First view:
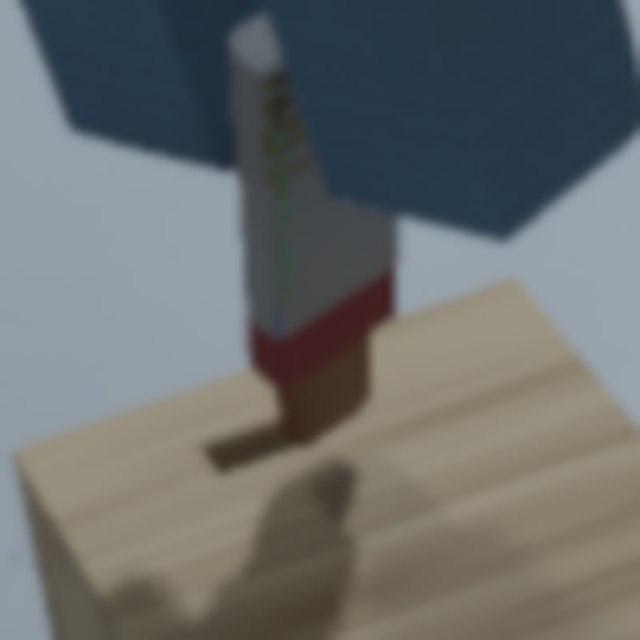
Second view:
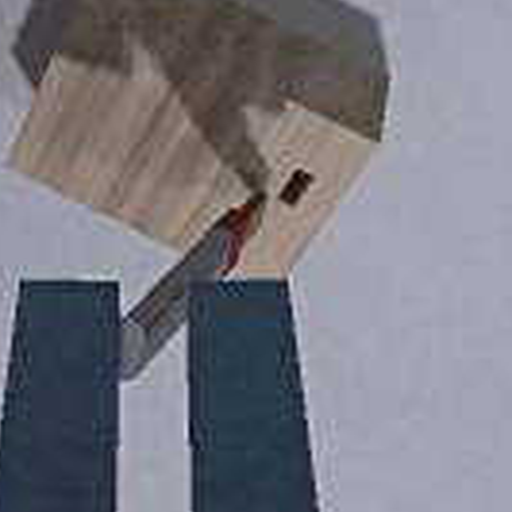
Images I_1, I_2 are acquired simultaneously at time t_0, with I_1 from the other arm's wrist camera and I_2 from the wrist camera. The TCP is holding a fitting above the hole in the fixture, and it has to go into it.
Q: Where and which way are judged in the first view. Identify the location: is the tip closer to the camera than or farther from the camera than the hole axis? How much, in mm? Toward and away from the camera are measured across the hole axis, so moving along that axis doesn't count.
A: closer, 2.2 mm
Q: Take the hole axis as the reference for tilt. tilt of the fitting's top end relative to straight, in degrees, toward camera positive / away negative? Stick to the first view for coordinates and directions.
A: +16.9°
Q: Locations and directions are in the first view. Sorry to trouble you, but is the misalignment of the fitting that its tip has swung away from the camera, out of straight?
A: Yes
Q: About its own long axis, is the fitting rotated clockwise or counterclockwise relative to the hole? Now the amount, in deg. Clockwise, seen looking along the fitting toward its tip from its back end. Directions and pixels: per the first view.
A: counterclockwise, 14.0°
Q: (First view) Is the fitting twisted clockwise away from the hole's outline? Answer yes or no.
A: No
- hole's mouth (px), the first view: (258, 442)
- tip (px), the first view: (325, 423)
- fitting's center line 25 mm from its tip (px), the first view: (321, 204)
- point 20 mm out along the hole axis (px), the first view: (227, 209)
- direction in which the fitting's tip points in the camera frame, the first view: [-0.13, 0.50, 0.85]
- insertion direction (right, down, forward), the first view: [-0.03, 0.73, 0.69]
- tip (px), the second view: (261, 204)
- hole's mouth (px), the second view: (294, 188)
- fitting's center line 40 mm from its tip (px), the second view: (138, 339)
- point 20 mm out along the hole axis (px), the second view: (273, 273)
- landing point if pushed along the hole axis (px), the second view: (264, 193)
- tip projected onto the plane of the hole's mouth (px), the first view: (328, 456)
